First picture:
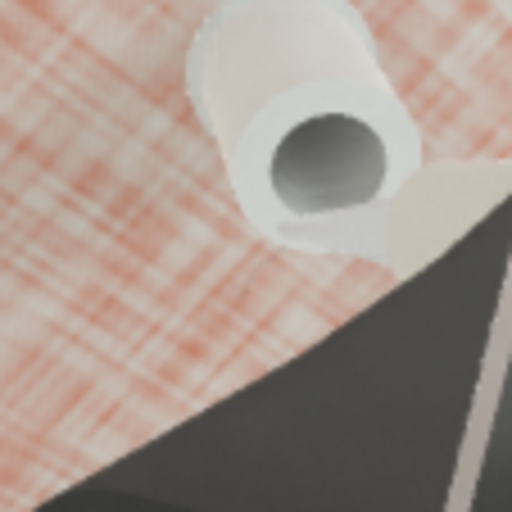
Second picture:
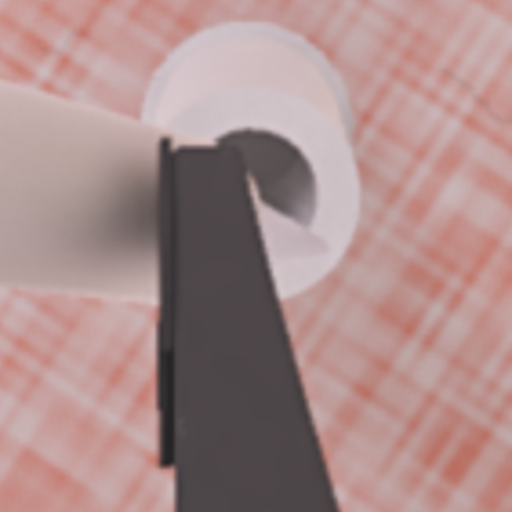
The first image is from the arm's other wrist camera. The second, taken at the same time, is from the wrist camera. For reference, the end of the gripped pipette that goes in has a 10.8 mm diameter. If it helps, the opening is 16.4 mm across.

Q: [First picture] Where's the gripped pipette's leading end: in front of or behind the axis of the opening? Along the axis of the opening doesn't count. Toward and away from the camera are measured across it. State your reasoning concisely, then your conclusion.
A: The first picture: tip at (283, 228), opening at (329, 168)
The second picture: tip at (320, 248), opening at (251, 194)
Let g be the gap along the axis, d the offset away from the first picture's camera, and s the offset to the right in the first picture
s ≈ -9.0 mm
In the first picture it looks 4.9 mm out along the axis: 0.45 g + 0.89 d + 0.04 s = 4.9
In the second picture it looks 6.7 mm out along the axis: 0.25 g - 0.42 d - 0.87 s = 6.7
Solving: g = 2.9 mm, d = 4.4 mm
So: Behind
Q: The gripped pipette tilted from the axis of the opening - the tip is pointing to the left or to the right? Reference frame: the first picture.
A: Left
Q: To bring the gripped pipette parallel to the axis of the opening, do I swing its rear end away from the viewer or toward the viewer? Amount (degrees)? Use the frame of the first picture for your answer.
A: 14° away
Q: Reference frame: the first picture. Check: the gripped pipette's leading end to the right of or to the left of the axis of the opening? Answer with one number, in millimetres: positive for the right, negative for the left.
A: -9.0
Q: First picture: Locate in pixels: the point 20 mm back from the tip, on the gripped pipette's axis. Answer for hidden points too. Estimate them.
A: (365, 230)
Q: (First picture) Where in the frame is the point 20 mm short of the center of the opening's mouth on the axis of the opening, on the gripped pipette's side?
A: (359, 232)
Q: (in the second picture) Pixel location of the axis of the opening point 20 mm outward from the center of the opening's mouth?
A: (254, 240)
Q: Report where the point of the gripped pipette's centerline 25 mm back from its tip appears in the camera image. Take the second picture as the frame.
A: (233, 230)
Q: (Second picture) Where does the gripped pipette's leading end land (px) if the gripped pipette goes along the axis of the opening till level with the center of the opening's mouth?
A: (318, 240)
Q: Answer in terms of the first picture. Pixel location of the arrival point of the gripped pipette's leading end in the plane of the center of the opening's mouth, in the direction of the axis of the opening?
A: (280, 218)
